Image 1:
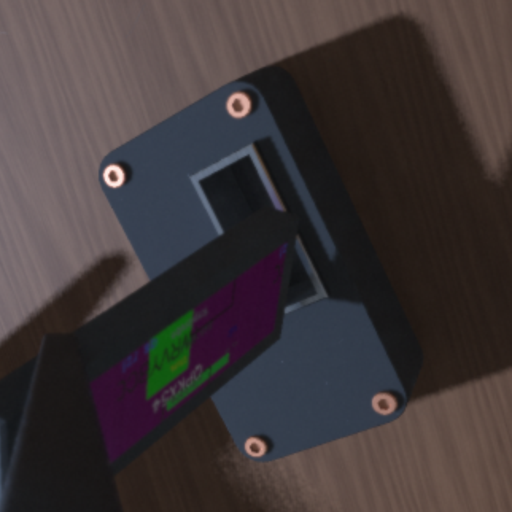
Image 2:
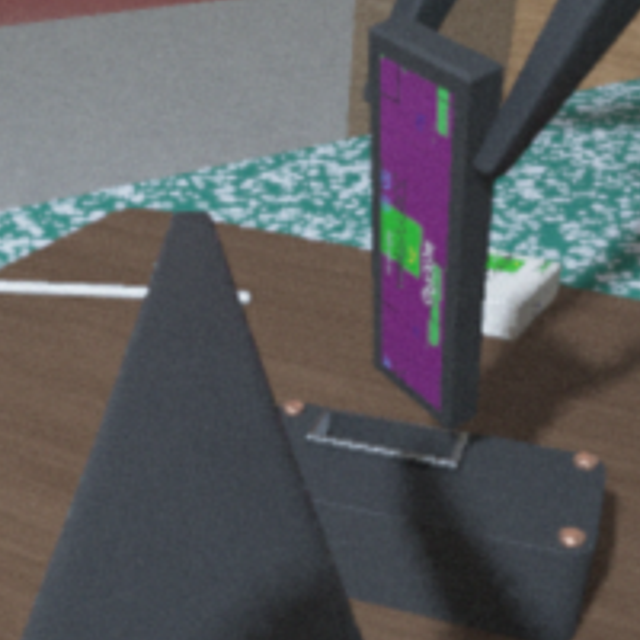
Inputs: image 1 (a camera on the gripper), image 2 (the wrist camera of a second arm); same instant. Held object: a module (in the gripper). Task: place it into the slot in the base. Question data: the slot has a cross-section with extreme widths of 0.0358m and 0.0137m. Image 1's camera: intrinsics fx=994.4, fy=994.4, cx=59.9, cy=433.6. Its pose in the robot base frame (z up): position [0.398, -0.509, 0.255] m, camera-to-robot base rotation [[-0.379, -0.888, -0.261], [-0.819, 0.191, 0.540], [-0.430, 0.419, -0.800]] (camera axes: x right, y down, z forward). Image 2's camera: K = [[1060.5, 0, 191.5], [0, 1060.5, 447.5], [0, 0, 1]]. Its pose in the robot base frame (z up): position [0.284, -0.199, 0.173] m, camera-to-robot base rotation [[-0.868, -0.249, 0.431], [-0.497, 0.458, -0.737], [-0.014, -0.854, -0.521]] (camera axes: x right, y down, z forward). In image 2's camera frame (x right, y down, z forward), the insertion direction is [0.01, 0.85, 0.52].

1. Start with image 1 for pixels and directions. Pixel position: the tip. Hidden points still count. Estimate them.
[275, 272]
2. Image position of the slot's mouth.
[257, 237]
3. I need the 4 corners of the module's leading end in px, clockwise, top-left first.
[270, 208], [297, 217], [279, 332], [254, 322]
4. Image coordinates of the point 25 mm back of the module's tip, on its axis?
[214, 318]
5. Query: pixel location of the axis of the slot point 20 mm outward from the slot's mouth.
[232, 261]
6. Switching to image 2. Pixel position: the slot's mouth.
[387, 434]
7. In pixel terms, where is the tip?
[423, 393]
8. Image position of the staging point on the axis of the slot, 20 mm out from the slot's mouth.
[393, 365]
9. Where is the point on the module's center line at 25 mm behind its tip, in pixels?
[425, 318]
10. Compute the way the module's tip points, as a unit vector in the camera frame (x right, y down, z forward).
[0.14, 0.68, 0.72]
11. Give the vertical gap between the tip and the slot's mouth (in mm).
11.4
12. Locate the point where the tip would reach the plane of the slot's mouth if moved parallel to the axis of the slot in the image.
[418, 431]
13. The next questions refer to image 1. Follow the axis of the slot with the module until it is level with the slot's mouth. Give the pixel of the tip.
[287, 258]
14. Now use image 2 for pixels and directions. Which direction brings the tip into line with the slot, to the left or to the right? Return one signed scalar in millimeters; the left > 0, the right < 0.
8.0
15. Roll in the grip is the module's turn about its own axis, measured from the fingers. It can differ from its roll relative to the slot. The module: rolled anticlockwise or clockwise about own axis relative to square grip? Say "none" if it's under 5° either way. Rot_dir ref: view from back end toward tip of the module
none
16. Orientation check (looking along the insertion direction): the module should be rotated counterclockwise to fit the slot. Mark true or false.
True
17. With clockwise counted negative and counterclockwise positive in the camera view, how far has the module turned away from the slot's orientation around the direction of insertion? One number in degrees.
-38°
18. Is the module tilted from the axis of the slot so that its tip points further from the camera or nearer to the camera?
Further
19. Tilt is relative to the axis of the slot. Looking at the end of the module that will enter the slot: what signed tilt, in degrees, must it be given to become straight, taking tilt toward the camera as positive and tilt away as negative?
16°
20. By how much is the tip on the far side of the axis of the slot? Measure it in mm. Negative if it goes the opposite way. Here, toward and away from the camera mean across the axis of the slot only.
2.9
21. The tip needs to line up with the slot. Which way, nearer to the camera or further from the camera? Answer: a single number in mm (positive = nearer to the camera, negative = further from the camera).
2.9
